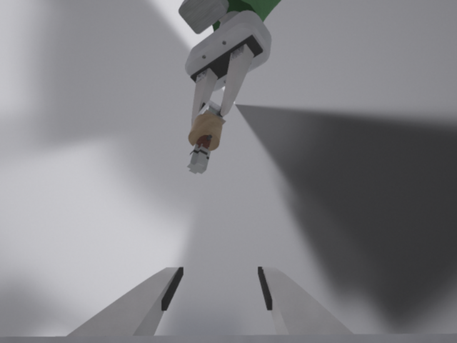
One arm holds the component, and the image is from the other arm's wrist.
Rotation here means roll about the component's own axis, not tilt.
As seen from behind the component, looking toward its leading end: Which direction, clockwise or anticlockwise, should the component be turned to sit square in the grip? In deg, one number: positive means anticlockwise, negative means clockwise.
18

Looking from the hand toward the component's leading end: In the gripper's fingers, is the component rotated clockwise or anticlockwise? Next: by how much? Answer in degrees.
Clockwise, 18°

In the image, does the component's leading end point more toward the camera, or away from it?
Toward
